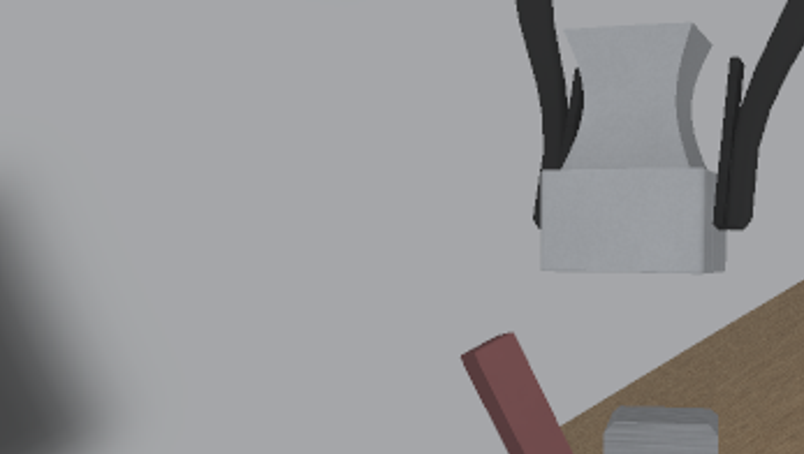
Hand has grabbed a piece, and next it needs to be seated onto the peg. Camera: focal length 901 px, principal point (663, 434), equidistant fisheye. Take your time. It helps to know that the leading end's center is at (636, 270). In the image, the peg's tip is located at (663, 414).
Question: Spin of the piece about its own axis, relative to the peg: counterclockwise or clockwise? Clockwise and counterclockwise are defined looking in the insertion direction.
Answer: clockwise
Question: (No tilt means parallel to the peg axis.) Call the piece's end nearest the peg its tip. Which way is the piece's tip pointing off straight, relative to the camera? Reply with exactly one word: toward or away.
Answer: toward
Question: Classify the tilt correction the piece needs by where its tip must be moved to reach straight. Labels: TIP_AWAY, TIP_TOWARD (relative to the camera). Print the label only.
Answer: TIP_AWAY
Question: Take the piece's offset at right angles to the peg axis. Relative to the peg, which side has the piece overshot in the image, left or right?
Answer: Left
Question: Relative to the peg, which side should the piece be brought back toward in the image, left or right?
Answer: Right
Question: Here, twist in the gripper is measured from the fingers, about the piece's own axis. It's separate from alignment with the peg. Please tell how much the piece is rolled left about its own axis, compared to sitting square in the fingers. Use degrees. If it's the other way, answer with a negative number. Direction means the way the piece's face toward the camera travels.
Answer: -7
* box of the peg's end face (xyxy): [614, 405, 709, 424]
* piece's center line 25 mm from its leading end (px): (638, 153)
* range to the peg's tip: 19.6 cm
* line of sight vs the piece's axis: 89°
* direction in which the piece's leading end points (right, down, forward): [-0.02, 0.98, 0.20]
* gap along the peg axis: 31.2 mm
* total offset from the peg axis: 6.2 mm
